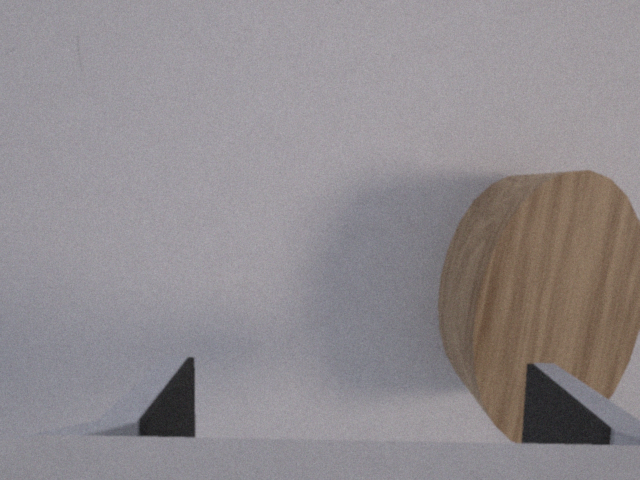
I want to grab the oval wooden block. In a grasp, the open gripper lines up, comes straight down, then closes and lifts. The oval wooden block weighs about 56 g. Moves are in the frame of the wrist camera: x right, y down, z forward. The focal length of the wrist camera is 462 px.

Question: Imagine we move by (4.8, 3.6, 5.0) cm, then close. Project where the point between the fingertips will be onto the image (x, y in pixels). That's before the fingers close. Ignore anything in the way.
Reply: (488, 456)

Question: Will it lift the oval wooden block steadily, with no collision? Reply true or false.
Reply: false
